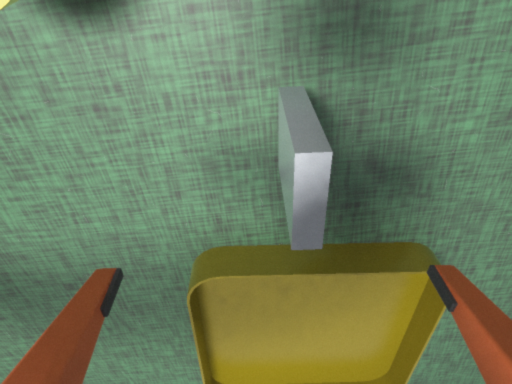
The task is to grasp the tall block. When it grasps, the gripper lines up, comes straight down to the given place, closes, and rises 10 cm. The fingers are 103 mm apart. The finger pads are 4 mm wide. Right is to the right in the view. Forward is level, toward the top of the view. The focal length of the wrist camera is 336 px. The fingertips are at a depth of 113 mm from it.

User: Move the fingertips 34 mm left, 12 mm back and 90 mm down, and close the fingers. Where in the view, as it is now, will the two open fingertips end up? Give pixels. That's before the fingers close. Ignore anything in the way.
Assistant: (115, 165) and (295, 165)

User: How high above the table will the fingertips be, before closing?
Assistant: 55 mm

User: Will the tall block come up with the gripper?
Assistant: No
